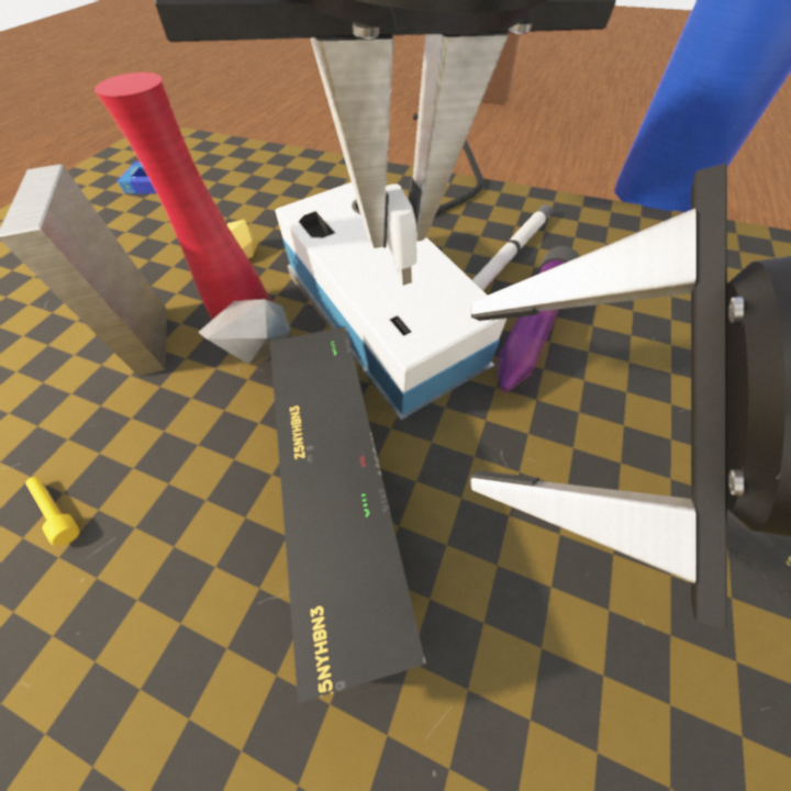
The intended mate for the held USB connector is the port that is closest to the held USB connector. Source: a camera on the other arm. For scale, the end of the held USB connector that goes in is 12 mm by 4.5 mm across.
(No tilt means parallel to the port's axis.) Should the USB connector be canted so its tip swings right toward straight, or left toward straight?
Left
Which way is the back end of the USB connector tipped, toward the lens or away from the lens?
Toward the lens
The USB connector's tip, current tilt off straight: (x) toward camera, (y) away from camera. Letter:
y
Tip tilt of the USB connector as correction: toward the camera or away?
As correction, the tip should be tilted 3° toward the camera.
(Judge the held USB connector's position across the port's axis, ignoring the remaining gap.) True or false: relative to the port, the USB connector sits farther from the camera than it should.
True
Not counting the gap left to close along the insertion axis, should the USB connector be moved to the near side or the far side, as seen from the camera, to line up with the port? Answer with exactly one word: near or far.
near
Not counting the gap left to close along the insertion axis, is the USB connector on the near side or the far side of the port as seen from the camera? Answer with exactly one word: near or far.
far
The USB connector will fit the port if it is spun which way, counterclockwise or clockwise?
counterclockwise
